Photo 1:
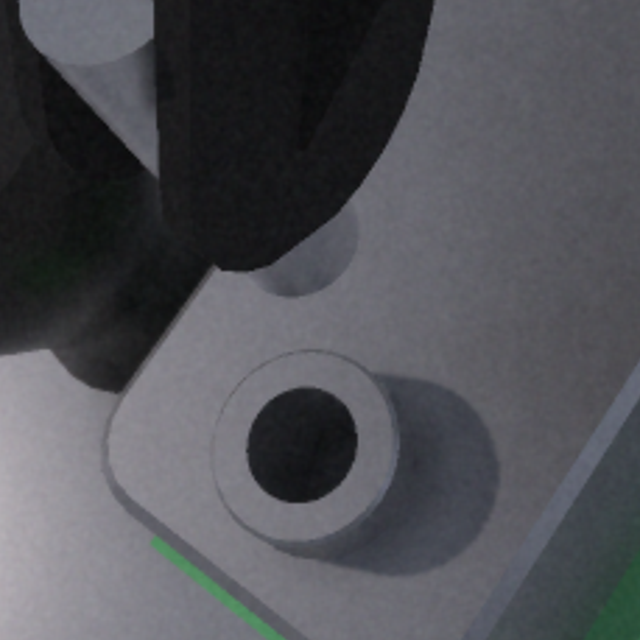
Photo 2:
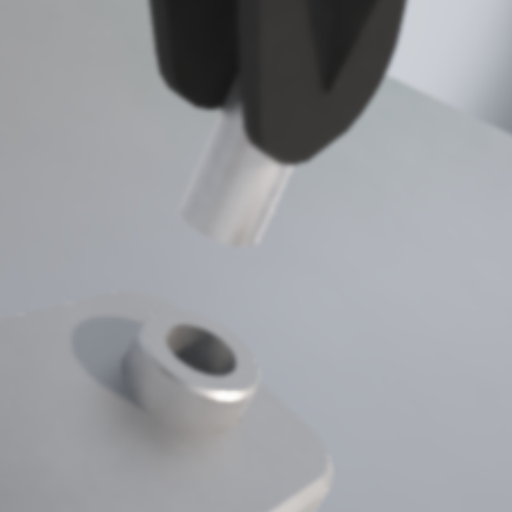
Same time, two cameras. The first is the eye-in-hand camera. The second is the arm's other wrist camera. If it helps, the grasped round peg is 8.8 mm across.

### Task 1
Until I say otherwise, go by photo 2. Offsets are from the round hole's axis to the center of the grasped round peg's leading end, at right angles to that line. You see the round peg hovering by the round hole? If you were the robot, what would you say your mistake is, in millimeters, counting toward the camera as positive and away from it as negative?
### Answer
+10.1 mm
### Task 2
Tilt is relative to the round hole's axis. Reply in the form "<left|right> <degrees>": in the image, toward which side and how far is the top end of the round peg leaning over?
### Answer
left 3
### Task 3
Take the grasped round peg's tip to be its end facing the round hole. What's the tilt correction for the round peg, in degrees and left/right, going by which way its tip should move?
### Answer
3° left
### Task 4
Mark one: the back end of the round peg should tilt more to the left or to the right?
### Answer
right
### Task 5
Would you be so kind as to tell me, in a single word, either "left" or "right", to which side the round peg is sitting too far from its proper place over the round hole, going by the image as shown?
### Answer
left
